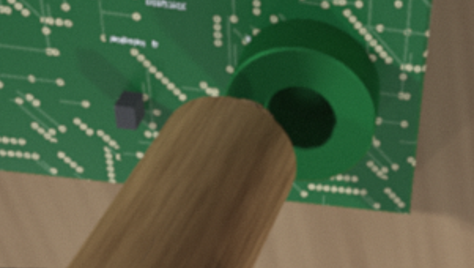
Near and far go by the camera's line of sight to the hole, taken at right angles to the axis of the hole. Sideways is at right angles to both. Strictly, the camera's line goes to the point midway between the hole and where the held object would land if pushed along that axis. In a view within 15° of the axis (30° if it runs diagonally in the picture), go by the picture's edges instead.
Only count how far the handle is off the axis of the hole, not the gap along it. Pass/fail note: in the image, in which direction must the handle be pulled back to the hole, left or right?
Right
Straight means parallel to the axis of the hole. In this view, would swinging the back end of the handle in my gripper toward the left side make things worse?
Yes
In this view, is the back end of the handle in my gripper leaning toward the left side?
Yes
